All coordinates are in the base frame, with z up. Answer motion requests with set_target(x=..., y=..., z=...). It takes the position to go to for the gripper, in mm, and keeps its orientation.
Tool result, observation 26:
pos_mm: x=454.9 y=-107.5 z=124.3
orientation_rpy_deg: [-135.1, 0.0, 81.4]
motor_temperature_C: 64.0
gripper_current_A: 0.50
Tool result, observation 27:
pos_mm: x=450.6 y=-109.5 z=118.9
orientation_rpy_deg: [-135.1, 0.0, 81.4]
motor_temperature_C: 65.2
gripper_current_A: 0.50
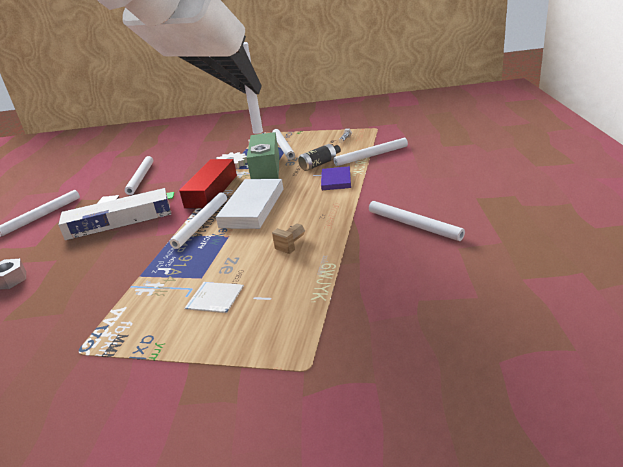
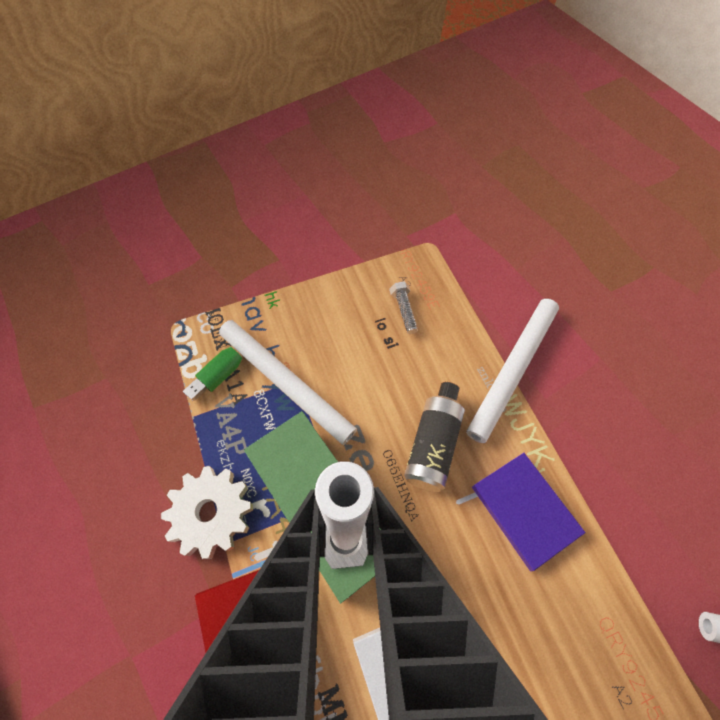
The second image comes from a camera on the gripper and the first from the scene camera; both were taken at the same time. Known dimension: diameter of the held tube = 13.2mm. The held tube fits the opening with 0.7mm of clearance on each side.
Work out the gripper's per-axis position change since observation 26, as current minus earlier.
x=-4.3 y=-2.0 z=-5.4
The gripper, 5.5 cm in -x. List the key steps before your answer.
Now at x=450.6 y=-109.5 z=118.9
Move by x=-55.0 y=0.0 z=0.0
x: 450.6 - 55.0 = 395.6
y: -109.5 + 0.0 = -109.5
z: 118.9 + 0.0 = 118.9
Answer: set_target(x=395.6, y=-109.5, z=118.9)
